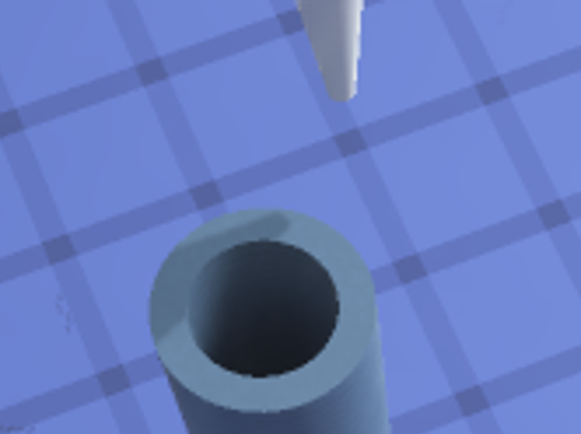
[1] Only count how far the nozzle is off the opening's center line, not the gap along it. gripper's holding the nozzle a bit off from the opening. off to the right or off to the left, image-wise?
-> to the right

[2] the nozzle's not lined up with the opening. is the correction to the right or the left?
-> to the left

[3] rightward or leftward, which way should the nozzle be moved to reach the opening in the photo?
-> leftward

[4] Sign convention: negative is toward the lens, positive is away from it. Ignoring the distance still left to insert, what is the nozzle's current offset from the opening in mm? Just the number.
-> 11.0

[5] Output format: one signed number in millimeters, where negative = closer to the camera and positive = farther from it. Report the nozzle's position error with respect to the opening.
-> 11.0
